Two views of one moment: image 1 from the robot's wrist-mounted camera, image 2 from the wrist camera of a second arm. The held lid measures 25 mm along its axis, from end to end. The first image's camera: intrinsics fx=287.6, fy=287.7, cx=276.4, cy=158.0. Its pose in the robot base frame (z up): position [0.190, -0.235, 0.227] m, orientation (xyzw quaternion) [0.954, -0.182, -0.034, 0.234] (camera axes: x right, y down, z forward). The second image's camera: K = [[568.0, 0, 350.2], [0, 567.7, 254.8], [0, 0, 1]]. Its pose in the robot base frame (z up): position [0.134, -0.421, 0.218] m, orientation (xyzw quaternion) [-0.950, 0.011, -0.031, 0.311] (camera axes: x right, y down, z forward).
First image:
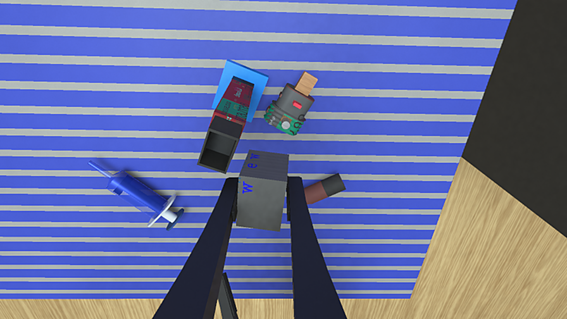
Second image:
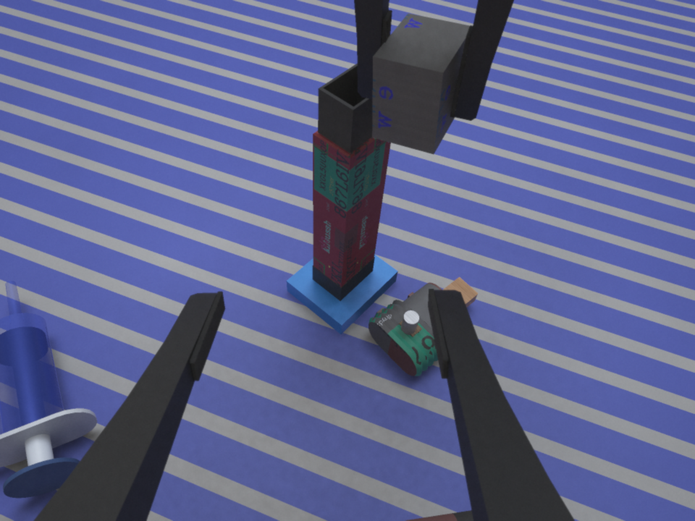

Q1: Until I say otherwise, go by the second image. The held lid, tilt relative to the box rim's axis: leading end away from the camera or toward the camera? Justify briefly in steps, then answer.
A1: If it were straight, the held lid would be seen about 50° from end-on
It's seen about 53° from end-on
Its back end leans 53 - 50 = 3° away from the camera, so its leading end points toward the camera
=> Toward
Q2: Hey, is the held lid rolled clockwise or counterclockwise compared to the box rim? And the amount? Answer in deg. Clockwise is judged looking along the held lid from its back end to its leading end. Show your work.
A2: Across its leading end, its midline runs from [388, 115] to [447, 130]
Matched to the box rim, that would run from [392, 110] to [443, 135]
So it's rolled about 16° counterclockwise
=> Counterclockwise, 16°
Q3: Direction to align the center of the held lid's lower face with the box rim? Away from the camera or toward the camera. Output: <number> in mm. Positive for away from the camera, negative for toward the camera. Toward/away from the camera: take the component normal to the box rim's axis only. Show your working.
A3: The second image: leading end at [417, 122], box rim at [356, 84]
The first image: leading end at [266, 174], box rim at [217, 152]
Let g be the gap along the axis, d the offset away from the second image's camera, and s the offset to the right in the second image
s ≈ 19.0 mm
In the second image it looks -9.0 mm out along the axis: 0.8 g + 0.6 d - 0.04 s = -9.0
In the first image it looks 2.0 mm out along the axis: 0.47 g - 0.72 d - 0.51 s = 2.0
Solving: g = 1.3 mm, d = -15.4 mm
=> 15.4
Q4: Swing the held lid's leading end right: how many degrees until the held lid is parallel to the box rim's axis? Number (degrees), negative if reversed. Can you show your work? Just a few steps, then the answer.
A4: Leading end at [417, 122]
20 mm back along its center line: [423, 58]
If it were straight, that would be at [429, 61]
The difference has a component of 6.4 px left
At about 3.93 px/mm, that's 6.4 / 3.93 = 1.6 mm
Its back end leans asin(1.6 / 20) = 5° that way, so its leading end points right
=> -5
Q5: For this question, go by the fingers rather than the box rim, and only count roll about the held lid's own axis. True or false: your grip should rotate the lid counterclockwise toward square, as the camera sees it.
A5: True
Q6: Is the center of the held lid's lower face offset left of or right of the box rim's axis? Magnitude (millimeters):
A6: Right, 19.0 mm
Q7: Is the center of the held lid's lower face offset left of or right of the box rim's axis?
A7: Right
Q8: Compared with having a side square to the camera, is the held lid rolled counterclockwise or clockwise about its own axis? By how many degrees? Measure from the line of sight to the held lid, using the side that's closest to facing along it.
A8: Clockwise, 18°
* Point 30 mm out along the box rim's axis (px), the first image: [203, 189]
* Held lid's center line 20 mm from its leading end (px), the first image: [261, 198]
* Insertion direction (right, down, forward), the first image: [-0.02, -0.46, 0.89]
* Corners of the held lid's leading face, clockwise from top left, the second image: [403, 93], [461, 107], [433, 155], [372, 138]
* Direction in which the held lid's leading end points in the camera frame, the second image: [0.02, 0.65, 0.76]
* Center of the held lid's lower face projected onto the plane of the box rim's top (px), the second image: [417, 126]
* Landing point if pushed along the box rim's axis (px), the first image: [266, 173]
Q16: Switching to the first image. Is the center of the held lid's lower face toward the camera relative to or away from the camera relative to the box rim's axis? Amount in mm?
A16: Away, 6.3 mm
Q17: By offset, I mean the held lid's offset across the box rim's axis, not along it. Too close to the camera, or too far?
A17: Too far.
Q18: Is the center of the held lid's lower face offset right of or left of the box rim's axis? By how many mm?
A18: Right, 23.7 mm
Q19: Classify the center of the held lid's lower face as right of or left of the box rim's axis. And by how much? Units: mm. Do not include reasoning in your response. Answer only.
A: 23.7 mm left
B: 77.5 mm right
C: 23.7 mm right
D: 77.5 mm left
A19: C
